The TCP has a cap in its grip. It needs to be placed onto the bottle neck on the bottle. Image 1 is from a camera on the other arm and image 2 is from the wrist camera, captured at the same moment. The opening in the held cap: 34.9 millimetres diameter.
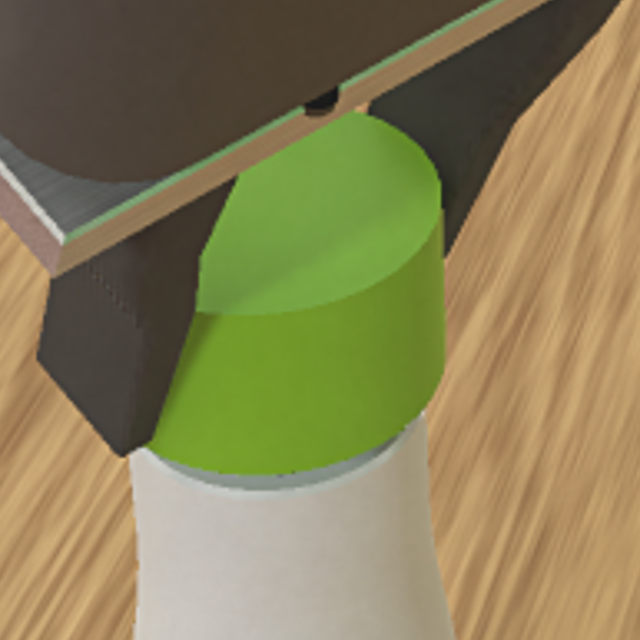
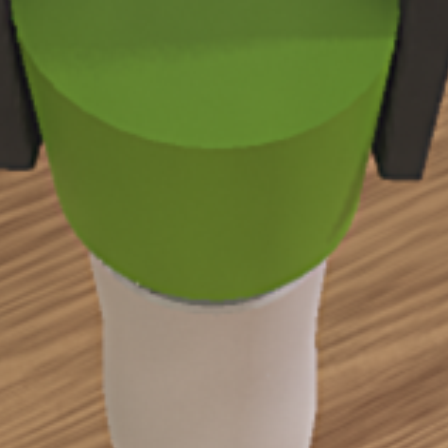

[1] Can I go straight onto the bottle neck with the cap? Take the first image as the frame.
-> Yes. It's lined up and straight, so slide it straight on.
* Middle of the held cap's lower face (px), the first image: (272, 359)
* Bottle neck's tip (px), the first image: (275, 392)
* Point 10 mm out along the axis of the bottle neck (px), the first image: (270, 322)
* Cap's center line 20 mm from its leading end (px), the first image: (262, 215)
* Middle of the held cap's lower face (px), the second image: (209, 169)
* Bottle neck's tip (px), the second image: (208, 200)
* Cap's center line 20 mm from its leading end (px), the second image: (207, 8)
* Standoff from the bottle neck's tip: 5 mm
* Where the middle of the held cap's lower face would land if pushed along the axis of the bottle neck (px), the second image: (209, 199)
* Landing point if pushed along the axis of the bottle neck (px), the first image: (274, 393)

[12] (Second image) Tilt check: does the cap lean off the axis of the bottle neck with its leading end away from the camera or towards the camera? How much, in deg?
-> Towards, 0.1°
